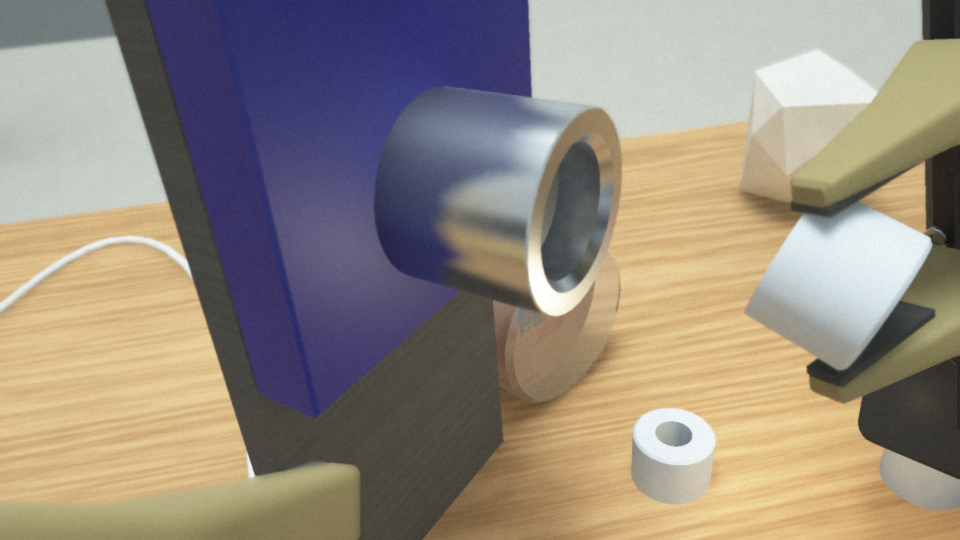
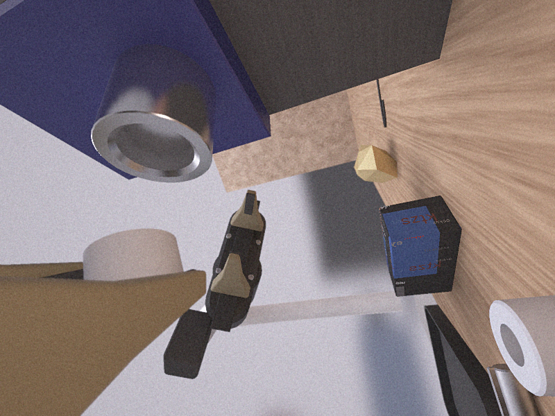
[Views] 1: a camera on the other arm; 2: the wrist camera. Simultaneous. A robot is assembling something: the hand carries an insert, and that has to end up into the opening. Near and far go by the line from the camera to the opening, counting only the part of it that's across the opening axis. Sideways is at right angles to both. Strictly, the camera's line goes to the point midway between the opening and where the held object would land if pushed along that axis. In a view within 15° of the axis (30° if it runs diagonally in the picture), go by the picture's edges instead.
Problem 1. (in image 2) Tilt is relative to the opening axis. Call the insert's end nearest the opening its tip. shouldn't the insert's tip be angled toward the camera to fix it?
yes

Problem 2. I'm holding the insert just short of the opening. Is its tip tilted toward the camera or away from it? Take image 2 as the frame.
Away from the camera.

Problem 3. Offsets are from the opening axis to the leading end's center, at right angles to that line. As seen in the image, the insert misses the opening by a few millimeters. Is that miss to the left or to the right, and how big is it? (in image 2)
To the left, 1.2 mm

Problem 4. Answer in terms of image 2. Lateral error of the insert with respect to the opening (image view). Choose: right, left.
Left

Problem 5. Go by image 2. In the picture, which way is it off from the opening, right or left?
left

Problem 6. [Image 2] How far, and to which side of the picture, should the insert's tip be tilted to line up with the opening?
15° to the right
